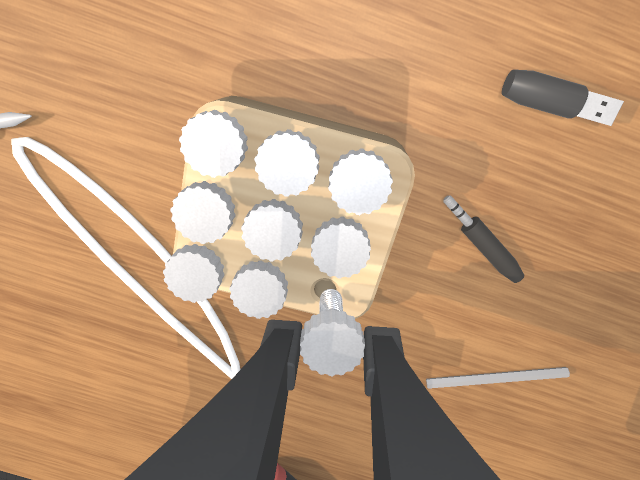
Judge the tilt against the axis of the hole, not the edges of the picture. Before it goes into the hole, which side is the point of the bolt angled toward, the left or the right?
It's angled toward the left.

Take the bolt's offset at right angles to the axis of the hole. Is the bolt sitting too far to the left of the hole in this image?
No

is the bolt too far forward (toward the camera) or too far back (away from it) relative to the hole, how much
too far forward, 1 mm

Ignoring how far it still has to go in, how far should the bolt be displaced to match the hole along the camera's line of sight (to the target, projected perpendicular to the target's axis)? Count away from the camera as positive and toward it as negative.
+1 mm

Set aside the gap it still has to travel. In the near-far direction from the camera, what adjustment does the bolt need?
Move it farther from the camera.
